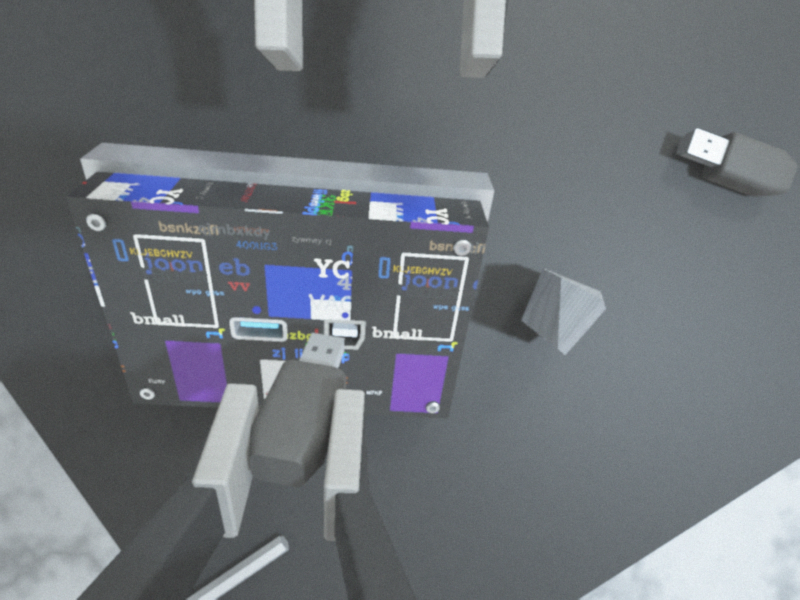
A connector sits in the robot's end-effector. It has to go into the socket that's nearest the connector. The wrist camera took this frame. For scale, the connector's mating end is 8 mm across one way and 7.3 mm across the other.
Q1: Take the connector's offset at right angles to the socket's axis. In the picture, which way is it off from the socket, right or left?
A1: left
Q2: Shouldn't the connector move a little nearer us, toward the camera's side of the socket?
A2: No
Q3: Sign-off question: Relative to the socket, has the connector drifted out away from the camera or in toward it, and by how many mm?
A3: In toward the camera, 4 mm
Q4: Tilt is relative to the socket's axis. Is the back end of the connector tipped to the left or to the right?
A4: left
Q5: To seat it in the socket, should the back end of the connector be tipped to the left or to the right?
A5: right
